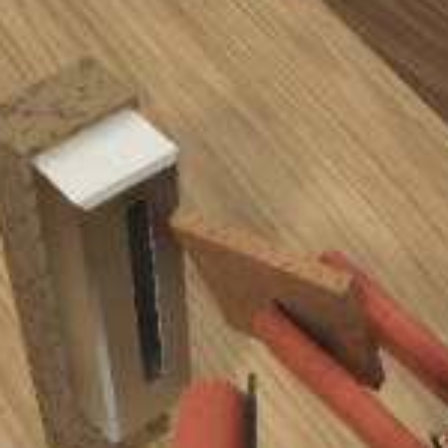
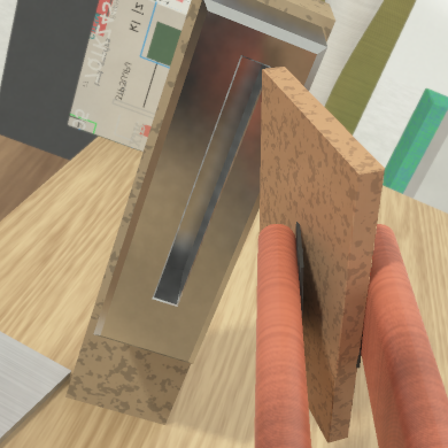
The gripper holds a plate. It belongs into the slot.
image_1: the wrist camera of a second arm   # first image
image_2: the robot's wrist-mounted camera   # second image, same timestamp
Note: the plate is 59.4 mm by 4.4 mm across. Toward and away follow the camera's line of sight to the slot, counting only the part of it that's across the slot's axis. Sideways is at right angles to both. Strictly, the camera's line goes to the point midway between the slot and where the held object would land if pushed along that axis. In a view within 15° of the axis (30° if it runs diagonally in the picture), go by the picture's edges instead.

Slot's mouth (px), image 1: [146, 298]
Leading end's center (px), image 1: [206, 272]
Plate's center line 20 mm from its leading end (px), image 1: [283, 304]
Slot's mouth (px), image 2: [206, 193]
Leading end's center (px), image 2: [269, 204]
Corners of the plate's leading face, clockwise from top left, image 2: [261, 68], [283, 65], [274, 309], [257, 313]
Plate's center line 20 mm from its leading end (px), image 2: [305, 257]
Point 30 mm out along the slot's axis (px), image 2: [194, 262]
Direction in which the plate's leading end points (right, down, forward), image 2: [-0.34, -0.58, 0.74]
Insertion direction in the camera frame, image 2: [0.00, -0.52, 0.85]
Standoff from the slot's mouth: 6.3 mm
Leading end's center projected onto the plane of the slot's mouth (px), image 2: [269, 191]
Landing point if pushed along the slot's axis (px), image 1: [189, 256]
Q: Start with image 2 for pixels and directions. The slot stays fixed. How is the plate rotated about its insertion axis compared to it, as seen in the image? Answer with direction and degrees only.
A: counterclockwise 21 degrees
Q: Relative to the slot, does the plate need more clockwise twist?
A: Yes.
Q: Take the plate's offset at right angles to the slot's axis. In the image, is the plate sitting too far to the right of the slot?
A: Yes
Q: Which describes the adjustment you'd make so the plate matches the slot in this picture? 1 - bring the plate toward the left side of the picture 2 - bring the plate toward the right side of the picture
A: 1
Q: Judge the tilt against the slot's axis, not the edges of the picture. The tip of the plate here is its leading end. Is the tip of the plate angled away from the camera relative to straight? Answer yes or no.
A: no
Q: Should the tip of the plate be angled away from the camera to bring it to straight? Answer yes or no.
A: yes
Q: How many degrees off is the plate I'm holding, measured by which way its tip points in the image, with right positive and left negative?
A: -20°
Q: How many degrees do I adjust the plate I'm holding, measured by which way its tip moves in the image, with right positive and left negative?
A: 20°
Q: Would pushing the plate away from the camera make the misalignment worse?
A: No
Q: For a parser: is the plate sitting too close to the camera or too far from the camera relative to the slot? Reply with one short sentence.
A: It is too close to the camera.
